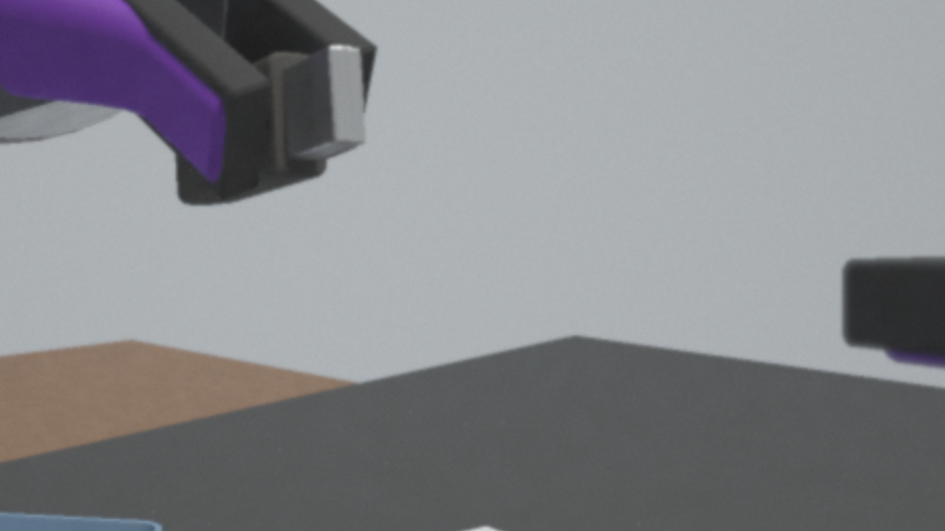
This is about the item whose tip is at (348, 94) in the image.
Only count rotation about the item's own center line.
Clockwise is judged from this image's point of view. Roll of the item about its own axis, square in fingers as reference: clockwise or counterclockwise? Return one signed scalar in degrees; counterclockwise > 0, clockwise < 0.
-20

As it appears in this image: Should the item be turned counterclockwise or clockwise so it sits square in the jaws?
counterclockwise

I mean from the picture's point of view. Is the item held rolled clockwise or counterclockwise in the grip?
clockwise

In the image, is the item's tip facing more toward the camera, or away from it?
toward
